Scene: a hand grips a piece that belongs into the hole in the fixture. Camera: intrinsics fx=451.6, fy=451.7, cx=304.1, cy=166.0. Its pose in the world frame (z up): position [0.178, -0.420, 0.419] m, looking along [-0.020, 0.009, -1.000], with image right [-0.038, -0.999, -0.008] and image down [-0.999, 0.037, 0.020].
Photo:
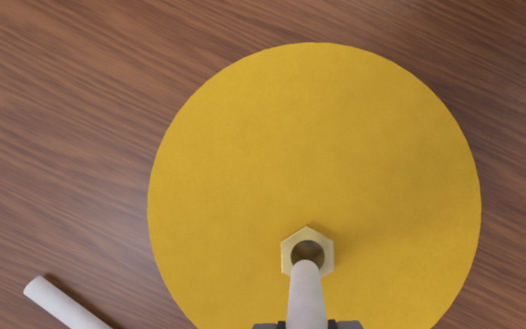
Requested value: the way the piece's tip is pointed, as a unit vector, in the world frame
[0.00, 0.01, -1.00]
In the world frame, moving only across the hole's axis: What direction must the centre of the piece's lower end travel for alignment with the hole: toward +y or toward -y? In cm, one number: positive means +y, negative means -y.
-0.11
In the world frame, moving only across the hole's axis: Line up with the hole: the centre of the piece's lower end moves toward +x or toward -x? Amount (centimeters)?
0.34 cm +x
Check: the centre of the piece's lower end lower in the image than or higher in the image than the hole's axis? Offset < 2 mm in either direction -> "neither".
Lower
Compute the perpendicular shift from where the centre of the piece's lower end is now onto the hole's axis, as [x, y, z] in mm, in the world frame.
[3.4, -1.1, 0.0]
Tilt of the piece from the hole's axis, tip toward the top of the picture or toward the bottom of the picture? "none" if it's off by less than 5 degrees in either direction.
none
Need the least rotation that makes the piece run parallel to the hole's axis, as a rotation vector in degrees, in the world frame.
[-1, 0, 0]
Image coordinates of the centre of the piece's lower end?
(305, 274)
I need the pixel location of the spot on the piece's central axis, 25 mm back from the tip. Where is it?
(305, 293)
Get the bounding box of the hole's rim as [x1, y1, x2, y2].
[290, 239, 324, 273]
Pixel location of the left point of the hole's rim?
(290, 256)
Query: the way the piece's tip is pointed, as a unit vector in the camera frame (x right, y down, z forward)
[-0.01, -0.02, 1.00]
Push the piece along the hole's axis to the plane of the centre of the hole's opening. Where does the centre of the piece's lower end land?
(305, 265)
